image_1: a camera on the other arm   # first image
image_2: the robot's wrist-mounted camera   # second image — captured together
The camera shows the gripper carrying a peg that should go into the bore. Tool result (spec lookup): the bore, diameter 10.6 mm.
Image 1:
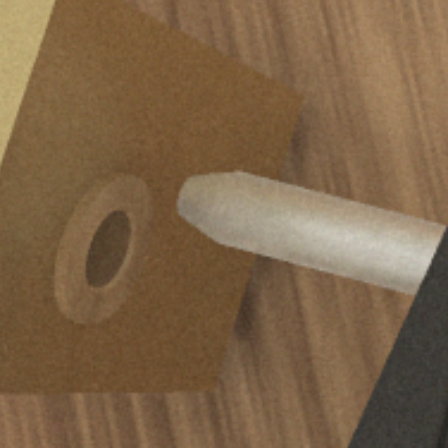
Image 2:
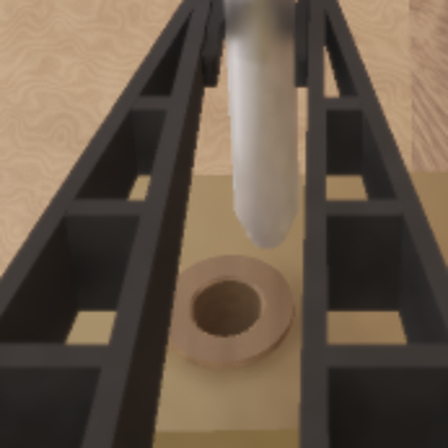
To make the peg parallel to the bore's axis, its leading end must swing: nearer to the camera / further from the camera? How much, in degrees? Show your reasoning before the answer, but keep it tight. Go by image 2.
If it were straight, the peg would be seen about 45° from end-on
It's seen about 45° from end-on
Its tail end leans 45 - 45 = 0°
=> 0°

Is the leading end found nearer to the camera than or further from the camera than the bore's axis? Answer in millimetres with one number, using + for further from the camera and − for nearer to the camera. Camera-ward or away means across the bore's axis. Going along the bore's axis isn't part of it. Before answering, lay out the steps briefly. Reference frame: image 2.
Image 2: leading end at (268, 235), bore at (227, 305)
Image 1: leading end at (188, 196), bore at (111, 250)
Let g be the gap along the axis, d the offset away from image 2's camera, and s the offset to the right in image 2
s ≈ 6.9 mm
In image 2 it looks 9.8 mm out along the axis: 0.67 g + 0.75 d - 0.02 s = 9.8
In image 1 it looks 7.0 mm out along the axis: 0.89 g - 0.05 d + 0.45 s = 7.0
Solving: g = 4.9 mm, d = 8.9 mm
=> +8.9
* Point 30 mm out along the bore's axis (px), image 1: (326, 306)
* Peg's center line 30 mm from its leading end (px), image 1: (396, 251)
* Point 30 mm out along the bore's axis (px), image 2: (218, 152)
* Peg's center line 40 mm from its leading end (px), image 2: (260, 26)
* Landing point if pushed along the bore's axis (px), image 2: (268, 257)
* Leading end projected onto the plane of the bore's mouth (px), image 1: (154, 187)

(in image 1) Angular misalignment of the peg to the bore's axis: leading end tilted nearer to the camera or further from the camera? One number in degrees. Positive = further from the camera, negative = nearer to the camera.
0

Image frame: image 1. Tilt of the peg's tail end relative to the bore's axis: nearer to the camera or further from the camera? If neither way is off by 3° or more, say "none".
none
